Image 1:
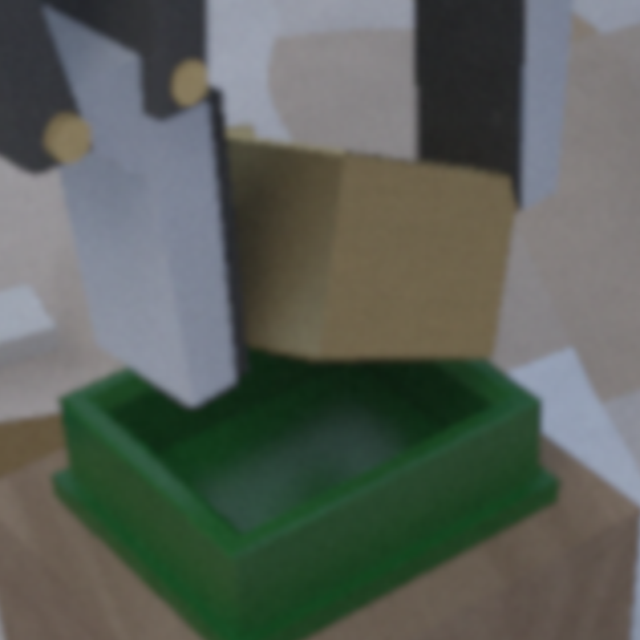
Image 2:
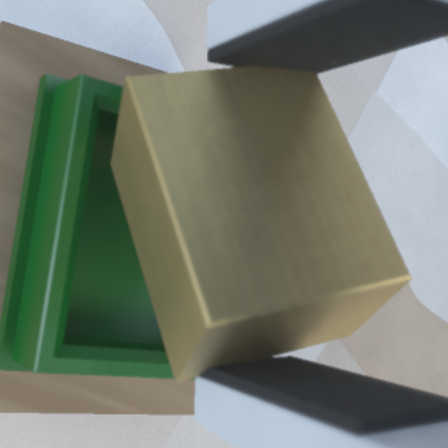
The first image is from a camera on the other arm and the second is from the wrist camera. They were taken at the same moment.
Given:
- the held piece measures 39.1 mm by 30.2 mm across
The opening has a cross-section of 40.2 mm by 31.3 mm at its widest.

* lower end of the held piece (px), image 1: (312, 339)
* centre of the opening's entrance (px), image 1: (299, 396)
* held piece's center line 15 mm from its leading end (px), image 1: (327, 218)
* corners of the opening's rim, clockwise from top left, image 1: (105, 398), (349, 286), (493, 394), (242, 521)
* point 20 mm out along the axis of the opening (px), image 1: (291, 268)
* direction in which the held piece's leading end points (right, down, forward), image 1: [-0.14, 0.96, 0.24]
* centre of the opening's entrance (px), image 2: (169, 239)
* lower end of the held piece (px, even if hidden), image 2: (228, 250)
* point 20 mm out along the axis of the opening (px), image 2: (227, 241)
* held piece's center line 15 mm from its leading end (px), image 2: (251, 204)
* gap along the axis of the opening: 1.24 cm
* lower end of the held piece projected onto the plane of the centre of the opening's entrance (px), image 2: (192, 248)
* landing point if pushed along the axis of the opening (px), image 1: (316, 417)
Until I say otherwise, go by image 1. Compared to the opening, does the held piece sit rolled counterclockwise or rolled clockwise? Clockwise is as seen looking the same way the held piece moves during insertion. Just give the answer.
counterclockwise
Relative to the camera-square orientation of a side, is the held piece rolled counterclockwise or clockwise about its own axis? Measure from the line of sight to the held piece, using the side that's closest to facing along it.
clockwise
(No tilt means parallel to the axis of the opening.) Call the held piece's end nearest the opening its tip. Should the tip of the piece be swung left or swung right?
It should be swung right.
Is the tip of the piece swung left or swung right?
It's swung left.
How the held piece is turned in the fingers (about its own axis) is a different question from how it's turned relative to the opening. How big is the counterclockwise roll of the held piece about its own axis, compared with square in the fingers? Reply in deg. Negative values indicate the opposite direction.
13
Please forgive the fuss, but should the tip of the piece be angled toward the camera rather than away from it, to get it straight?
No
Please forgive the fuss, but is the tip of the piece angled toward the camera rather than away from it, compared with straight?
Yes
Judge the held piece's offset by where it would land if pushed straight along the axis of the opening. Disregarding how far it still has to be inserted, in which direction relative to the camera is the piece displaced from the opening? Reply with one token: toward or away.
toward
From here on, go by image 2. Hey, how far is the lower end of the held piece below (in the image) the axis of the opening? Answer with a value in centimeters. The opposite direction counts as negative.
0.14
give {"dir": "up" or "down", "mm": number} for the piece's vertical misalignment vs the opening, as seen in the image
{"dir": "down", "mm": 1.4}
